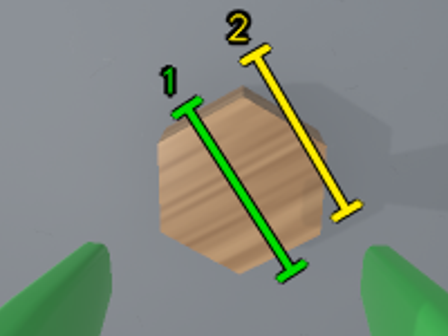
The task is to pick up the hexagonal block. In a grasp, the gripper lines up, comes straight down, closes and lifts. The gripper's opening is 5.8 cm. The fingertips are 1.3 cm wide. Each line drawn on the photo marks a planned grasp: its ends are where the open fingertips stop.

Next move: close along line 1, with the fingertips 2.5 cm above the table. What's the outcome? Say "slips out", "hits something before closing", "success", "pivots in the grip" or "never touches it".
never touches it
